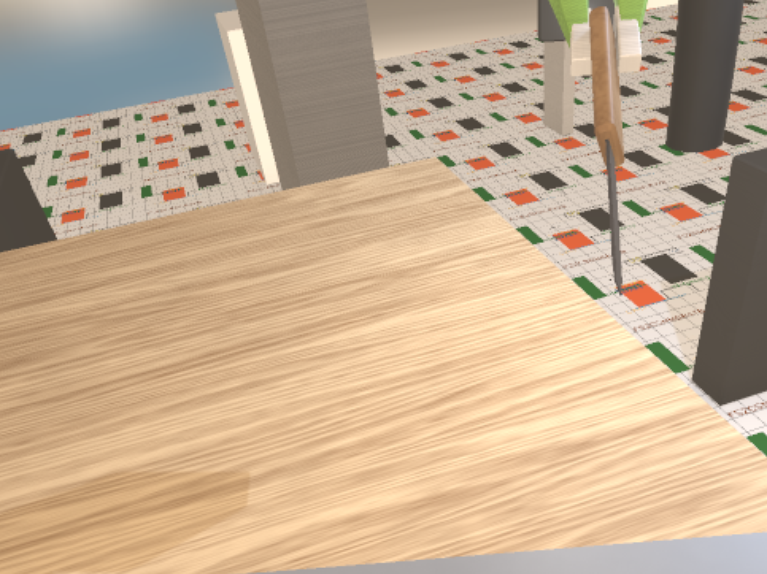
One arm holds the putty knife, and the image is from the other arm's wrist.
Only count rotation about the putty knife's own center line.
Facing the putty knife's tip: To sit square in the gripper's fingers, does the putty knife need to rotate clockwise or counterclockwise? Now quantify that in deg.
clockwise, 18.0°

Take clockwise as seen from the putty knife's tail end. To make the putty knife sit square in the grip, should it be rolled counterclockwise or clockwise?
counterclockwise

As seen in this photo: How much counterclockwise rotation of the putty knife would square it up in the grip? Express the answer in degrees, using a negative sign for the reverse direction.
-18.0
